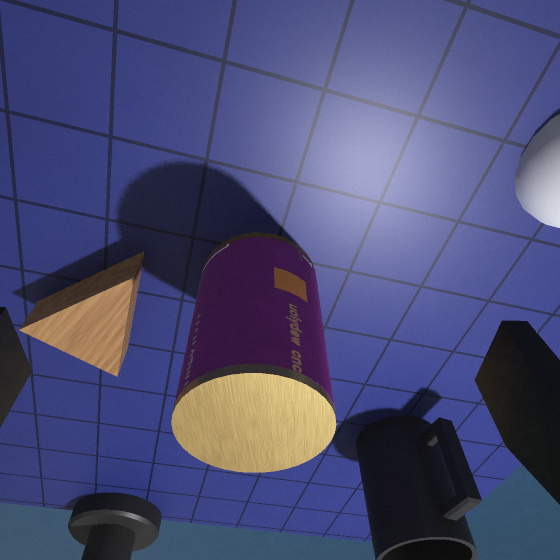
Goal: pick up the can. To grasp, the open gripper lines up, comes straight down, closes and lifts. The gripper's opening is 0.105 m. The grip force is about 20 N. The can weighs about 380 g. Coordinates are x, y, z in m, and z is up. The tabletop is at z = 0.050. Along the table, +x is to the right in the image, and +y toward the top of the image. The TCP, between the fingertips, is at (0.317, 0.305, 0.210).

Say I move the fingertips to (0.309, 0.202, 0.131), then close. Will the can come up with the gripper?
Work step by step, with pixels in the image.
Open fingertips: (145, 378) and (353, 382)
Their height above the table: 0.081 m
Way in: clear.
The fingers overlap it by 0.029 m from their tips.
Width at the pads: 0.073 m
Once gripped, the pads press on it head-on.
Weight: about 380 g
Center of mass: (257, 341), 0.002 m horizontally from the middle of where it's gripped
The pads can hold that.
Answer: Yes.
